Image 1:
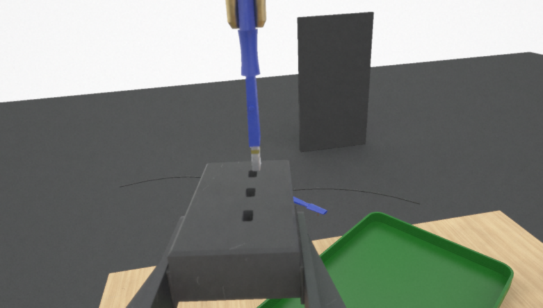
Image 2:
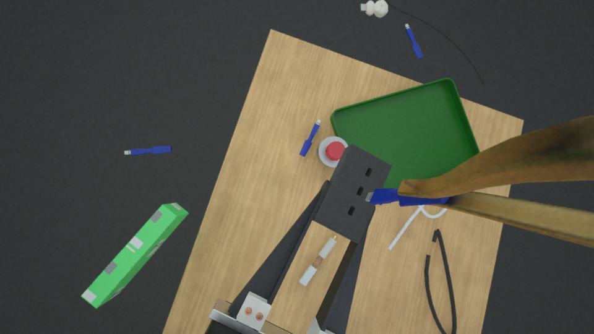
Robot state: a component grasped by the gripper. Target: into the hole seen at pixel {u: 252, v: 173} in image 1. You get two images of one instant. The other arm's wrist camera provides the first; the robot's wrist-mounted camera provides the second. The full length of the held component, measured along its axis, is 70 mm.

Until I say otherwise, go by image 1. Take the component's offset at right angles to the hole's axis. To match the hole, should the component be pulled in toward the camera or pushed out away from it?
Pushed out

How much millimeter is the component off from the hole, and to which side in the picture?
1.6 mm to the right

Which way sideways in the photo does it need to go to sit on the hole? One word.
left
